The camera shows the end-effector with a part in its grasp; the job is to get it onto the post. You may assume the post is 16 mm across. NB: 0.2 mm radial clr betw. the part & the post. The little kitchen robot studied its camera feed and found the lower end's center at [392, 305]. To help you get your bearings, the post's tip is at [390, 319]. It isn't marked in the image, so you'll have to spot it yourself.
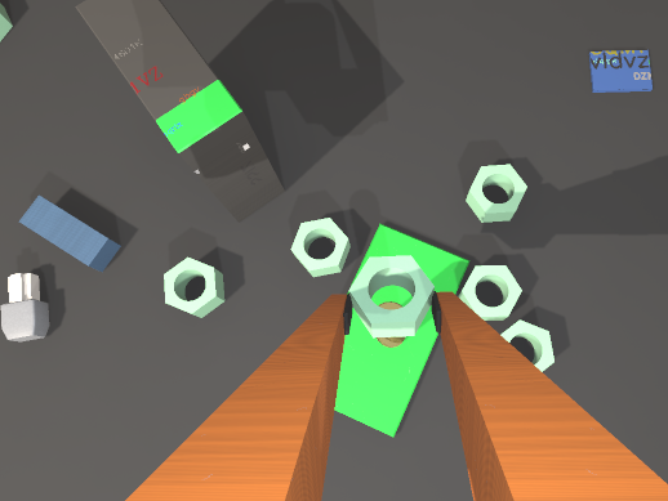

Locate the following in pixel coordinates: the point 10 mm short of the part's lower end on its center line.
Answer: [391, 292]

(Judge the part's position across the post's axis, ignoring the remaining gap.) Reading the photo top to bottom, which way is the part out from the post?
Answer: Toward the top

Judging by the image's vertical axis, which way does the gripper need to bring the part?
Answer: Down

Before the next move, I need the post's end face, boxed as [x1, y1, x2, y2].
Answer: [373, 302, 407, 336]

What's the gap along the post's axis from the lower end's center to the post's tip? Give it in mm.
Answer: Unclear from nearly end-on: about 17 to 39 mm. A side view would help.

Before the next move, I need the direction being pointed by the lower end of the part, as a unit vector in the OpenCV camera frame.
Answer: [0.04, 0.42, 0.91]

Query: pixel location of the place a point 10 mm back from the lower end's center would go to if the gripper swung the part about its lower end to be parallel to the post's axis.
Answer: [392, 299]

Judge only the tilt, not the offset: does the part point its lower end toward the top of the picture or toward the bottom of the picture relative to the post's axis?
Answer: down

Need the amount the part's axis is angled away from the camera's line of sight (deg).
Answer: 25

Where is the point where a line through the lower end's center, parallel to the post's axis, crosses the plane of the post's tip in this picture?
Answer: [392, 317]

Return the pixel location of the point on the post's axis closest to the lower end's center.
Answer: [389, 307]

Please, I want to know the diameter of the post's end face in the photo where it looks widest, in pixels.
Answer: 34

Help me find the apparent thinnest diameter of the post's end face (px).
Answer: 33

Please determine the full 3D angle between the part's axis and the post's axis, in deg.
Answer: 14
